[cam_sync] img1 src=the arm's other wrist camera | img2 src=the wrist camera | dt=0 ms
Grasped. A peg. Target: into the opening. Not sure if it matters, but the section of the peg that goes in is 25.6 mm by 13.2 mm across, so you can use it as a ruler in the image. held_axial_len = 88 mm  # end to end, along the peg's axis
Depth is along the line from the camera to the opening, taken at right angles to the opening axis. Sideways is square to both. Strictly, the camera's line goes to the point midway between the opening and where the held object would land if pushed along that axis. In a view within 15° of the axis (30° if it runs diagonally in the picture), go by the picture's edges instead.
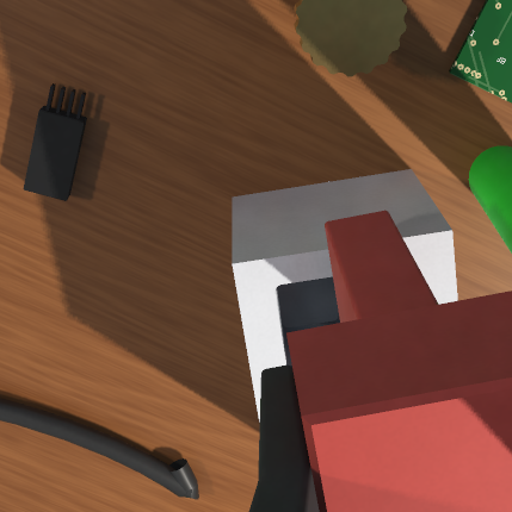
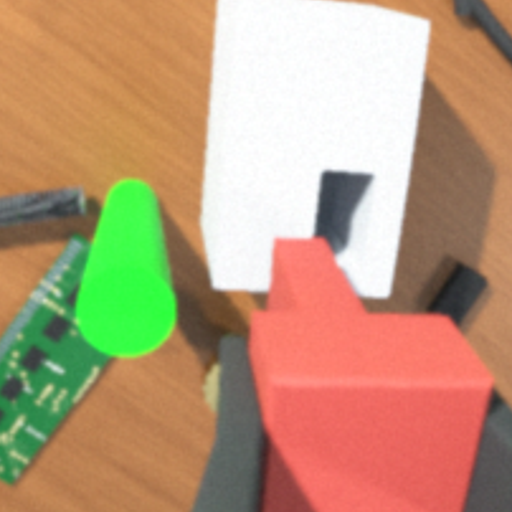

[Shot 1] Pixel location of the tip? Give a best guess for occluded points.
[364, 272]
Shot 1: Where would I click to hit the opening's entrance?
[316, 338]
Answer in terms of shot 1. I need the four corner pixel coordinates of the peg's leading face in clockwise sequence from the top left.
[328, 223], [383, 213], [397, 318], [345, 328]
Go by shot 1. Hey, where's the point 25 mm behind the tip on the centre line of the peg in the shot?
[383, 319]
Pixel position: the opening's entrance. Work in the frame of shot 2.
[342, 222]
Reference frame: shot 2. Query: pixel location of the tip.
[294, 283]
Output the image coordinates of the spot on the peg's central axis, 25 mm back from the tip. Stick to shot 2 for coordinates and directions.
[310, 323]
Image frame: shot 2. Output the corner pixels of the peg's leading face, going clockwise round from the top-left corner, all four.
[275, 238], [320, 240], [311, 327], [269, 326]
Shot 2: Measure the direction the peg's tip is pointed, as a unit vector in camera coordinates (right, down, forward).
[-0.04, -0.43, 0.90]
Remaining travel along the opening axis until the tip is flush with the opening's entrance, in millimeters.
5 mm
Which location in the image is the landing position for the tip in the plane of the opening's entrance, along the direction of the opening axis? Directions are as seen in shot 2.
[291, 276]
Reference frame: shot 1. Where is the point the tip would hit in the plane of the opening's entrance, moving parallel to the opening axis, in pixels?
[361, 263]
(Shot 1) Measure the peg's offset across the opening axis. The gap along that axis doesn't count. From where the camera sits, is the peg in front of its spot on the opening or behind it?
in front
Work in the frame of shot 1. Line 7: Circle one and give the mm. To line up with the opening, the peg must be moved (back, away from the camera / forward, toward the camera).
Back, away from the camera, 14 mm
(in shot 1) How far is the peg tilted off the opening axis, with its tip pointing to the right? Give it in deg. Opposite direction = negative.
-1.0
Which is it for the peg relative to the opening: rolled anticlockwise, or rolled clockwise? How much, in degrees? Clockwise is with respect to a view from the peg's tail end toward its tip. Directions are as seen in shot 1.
1.8 degrees anticlockwise
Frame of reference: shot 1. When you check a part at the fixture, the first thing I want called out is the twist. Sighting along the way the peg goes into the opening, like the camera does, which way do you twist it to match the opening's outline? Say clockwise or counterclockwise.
clockwise
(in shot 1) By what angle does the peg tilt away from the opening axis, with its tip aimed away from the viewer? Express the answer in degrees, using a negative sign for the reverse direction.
-1.6
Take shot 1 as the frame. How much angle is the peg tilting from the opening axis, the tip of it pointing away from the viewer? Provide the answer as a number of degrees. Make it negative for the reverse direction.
-1.6
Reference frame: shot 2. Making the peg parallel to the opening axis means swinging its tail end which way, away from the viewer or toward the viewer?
away
